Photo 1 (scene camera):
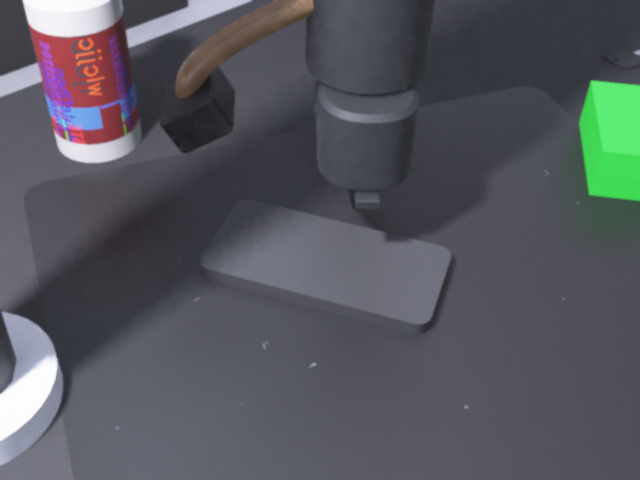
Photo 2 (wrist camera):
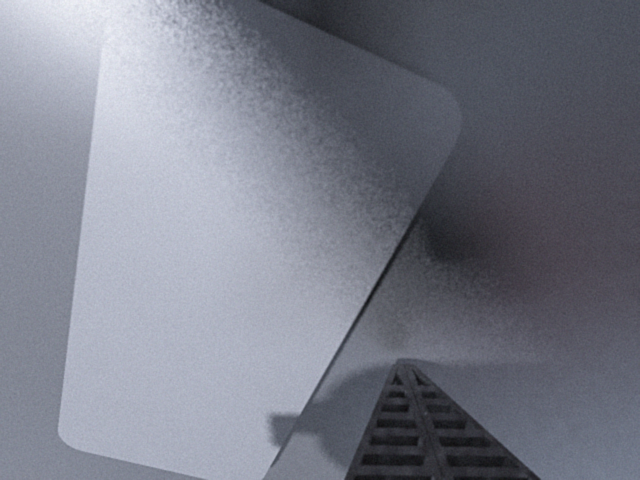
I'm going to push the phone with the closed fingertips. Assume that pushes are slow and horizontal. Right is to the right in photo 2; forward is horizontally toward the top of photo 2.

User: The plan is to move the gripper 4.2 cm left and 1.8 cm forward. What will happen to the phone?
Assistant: It slides along with almost no turn.

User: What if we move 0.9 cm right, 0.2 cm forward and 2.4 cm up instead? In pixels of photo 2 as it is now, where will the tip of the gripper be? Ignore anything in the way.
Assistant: [462, 442]

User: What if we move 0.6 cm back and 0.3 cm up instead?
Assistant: [402, 392]
